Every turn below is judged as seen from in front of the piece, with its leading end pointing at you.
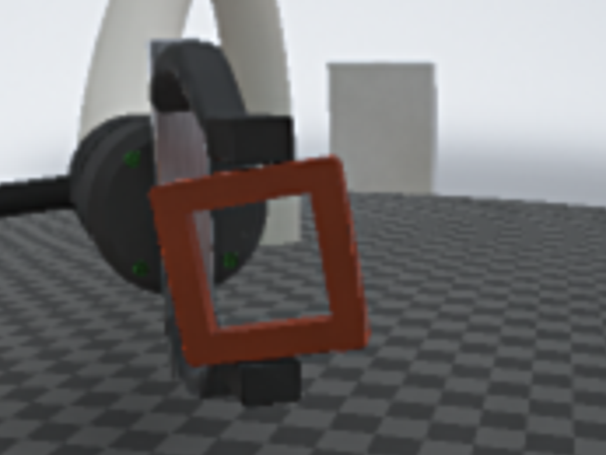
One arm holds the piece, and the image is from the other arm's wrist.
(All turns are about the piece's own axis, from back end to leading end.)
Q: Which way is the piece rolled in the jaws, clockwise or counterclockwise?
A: counterclockwise

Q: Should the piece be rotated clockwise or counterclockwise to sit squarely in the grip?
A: clockwise

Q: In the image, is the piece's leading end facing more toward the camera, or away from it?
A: toward
